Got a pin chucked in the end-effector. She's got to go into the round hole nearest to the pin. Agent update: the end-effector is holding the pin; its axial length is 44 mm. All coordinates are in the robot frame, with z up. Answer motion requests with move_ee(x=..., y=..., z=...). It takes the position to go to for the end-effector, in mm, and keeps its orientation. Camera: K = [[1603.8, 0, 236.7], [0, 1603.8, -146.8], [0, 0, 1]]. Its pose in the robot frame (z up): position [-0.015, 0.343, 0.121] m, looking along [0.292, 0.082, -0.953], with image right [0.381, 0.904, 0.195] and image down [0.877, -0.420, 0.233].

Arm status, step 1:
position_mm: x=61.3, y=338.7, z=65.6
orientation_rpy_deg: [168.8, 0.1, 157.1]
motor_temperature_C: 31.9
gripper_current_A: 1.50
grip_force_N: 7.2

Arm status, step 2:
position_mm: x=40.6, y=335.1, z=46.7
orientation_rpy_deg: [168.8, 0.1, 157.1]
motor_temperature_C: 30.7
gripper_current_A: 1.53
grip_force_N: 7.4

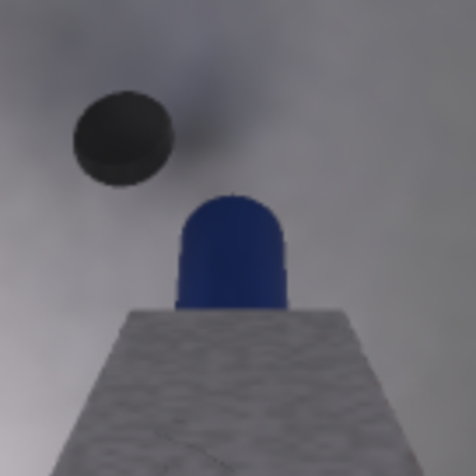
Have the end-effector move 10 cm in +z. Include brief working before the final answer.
Now at x=40.6, y=335.1, z=46.7
Move by x=0.0, y=0.0, z=100.0
x: 40.6 + 0.0 = 40.6
y: 335.1 + 0.0 = 335.1
z: 46.7 + 100.0 = 146.7
Answer: move_ee(x=40.6, y=335.1, z=146.7)

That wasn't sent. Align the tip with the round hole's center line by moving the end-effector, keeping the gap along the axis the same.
move_ee(x=33.5, y=330.7, z=46.7)

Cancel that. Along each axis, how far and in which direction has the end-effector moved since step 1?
x=-20.7, y=-3.6, z=-18.9

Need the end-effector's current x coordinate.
40.6 mm
